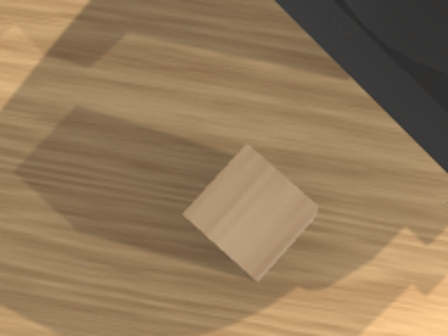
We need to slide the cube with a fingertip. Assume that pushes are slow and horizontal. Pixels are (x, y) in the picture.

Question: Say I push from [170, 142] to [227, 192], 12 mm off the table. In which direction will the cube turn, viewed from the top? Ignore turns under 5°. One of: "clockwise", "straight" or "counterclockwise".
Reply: straight
